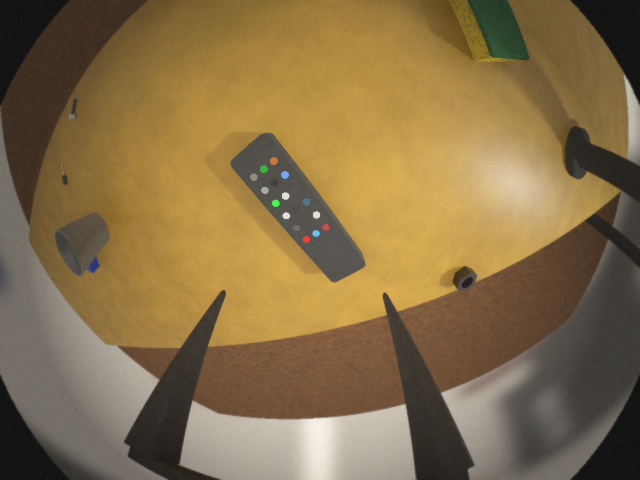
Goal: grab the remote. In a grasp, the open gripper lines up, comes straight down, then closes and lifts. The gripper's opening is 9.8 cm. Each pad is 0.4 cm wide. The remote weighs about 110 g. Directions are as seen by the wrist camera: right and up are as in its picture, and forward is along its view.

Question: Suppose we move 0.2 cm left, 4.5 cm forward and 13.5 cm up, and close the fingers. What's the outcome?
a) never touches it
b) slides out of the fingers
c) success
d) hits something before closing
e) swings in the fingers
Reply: a
